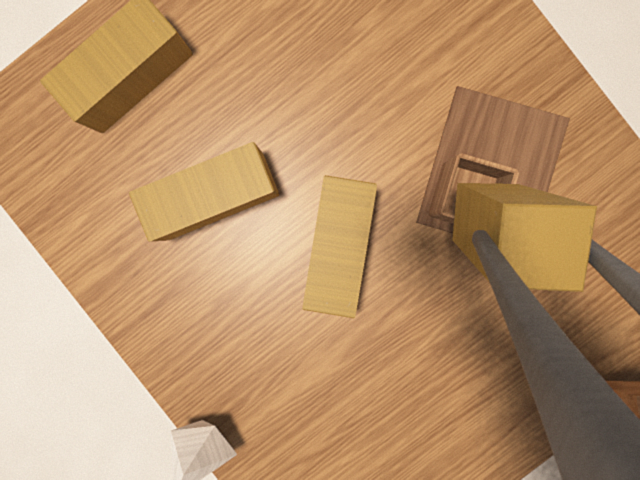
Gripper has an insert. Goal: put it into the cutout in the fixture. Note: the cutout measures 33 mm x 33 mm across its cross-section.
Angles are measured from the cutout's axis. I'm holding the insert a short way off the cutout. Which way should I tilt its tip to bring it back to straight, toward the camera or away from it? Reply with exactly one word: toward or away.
toward
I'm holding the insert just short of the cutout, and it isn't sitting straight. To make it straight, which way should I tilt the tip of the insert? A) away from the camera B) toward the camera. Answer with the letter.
B
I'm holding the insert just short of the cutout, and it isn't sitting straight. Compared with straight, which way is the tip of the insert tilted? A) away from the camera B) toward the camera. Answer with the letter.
A
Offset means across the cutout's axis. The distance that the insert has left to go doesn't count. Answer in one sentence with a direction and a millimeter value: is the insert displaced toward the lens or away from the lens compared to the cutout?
It is displaced 5.1 mm toward the lens.
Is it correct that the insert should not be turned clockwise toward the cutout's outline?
No
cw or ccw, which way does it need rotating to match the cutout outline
cw
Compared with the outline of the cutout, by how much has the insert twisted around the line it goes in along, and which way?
Anticlockwise, 15°.
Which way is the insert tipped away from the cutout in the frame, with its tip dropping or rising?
rising
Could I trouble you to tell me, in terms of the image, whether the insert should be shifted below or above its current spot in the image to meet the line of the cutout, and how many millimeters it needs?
Above, 11.8 mm
